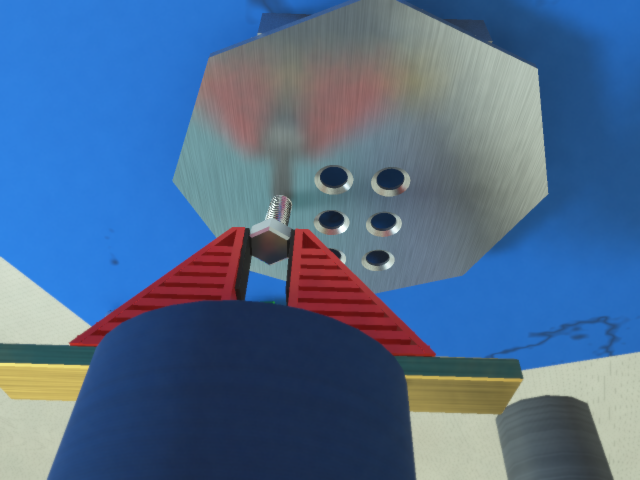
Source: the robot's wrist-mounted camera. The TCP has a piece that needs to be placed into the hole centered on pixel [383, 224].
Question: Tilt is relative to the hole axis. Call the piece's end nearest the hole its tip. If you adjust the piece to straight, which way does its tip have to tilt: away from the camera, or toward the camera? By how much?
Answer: Toward the camera, 15.1 degrees

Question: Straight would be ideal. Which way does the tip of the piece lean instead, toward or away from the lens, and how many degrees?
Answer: Away from the lens, 15.1°

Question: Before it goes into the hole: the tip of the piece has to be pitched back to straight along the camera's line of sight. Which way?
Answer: Toward the lens

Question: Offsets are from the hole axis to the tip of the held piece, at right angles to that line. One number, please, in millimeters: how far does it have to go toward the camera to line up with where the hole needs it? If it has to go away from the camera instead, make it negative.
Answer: -10.5 mm

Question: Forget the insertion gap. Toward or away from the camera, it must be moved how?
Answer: Away from the camera

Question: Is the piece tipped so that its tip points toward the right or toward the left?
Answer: Its tip points toward the right.

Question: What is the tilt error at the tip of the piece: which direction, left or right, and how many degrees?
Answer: Right, 2.2°

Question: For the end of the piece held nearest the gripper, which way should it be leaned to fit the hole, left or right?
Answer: right

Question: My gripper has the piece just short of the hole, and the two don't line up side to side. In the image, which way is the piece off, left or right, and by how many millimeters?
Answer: Left, 36.8 mm
